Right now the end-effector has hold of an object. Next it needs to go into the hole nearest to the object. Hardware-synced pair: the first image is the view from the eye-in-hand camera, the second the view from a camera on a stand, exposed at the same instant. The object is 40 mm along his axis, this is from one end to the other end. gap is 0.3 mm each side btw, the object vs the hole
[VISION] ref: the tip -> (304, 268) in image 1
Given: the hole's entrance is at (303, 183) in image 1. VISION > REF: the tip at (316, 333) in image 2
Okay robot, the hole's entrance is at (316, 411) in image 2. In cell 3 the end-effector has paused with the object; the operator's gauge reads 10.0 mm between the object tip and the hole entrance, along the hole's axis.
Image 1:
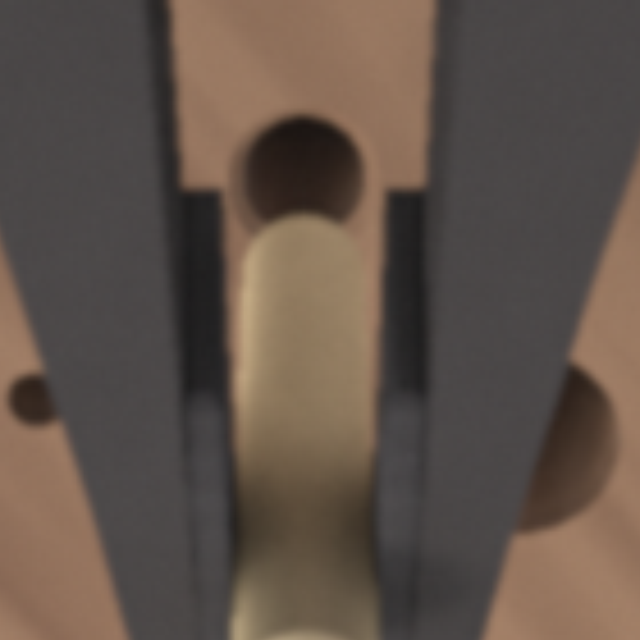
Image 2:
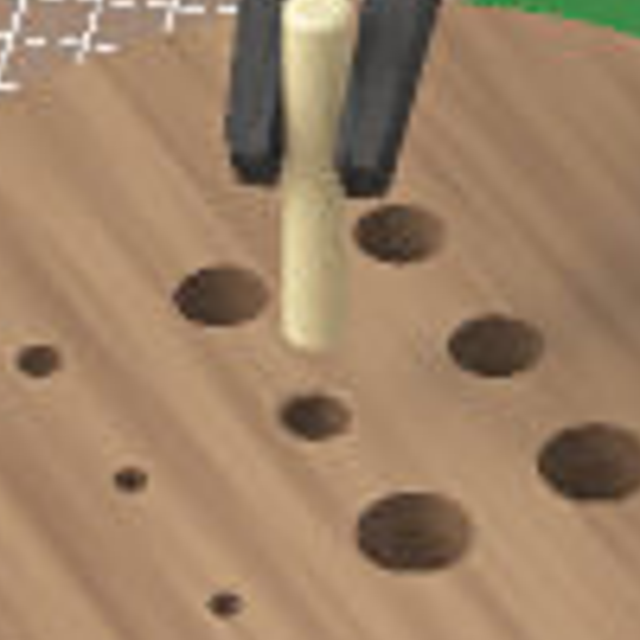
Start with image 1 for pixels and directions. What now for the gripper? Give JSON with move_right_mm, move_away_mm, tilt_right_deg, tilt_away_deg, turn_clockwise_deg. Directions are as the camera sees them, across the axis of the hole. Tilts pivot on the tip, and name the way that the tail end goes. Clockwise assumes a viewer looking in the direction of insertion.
{"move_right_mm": 0.0, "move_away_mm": 0.0, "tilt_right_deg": 0, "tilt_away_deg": 0, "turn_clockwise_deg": 0}
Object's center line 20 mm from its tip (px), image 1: (305, 465)
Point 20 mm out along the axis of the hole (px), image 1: (304, 362)
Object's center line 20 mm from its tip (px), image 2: (317, 170)
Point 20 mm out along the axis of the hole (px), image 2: (317, 252)
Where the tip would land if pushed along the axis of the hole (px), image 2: (316, 412)
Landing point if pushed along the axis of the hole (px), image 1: (303, 183)
